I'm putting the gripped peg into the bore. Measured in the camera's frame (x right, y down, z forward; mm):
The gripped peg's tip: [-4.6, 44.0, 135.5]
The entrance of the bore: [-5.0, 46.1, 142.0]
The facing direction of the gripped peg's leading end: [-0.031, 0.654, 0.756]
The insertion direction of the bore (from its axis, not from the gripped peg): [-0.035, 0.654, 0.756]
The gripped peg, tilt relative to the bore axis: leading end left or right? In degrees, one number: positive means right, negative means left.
0
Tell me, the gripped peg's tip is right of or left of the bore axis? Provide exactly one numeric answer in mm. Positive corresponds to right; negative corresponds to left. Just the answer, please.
0.2
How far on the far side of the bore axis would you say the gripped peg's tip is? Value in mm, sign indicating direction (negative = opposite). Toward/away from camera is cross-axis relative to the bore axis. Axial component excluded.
-2.5
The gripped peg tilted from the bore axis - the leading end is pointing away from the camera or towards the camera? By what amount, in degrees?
0 deg
